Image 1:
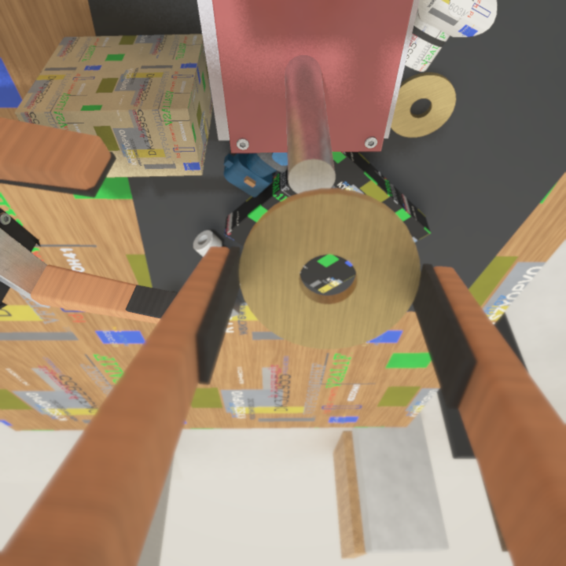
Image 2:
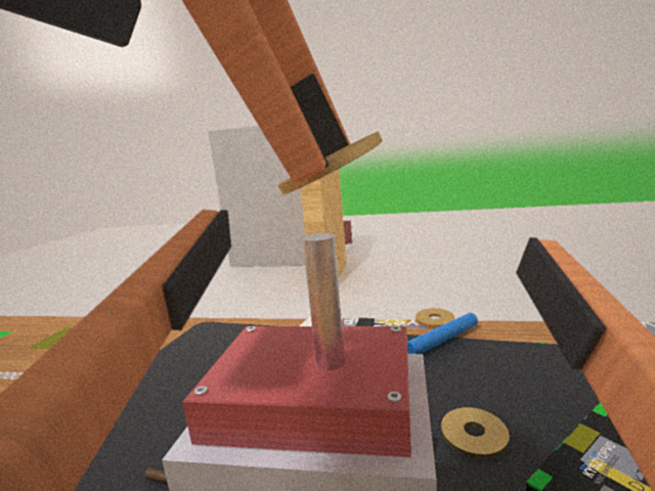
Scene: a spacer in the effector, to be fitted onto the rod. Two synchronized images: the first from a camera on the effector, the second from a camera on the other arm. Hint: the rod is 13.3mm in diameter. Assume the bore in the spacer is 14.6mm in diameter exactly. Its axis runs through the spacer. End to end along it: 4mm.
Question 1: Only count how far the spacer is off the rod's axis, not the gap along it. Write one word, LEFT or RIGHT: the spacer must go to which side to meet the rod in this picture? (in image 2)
LEFT

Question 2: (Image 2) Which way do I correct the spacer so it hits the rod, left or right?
left

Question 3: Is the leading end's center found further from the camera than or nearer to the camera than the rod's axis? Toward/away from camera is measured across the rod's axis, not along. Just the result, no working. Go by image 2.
further

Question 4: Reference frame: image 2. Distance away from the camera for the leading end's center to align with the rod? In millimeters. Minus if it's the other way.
-1

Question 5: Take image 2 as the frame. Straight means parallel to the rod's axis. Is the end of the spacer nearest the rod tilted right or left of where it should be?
right

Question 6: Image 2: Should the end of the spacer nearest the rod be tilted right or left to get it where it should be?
left

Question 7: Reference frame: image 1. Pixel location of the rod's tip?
(311, 178)

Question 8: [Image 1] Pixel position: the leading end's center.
(327, 271)

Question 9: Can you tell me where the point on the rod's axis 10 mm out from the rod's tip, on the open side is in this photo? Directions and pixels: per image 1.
(313, 203)

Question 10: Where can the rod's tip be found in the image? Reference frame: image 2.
(318, 236)

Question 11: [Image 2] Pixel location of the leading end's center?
(332, 167)

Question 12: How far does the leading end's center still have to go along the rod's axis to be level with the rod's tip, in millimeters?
27 mm

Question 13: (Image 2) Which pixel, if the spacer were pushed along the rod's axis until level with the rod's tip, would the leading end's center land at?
(337, 234)

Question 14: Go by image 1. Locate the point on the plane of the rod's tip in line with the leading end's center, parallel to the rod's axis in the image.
(320, 199)

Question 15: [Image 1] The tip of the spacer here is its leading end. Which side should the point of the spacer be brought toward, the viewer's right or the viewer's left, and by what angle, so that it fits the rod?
The viewer's left, 2.2°
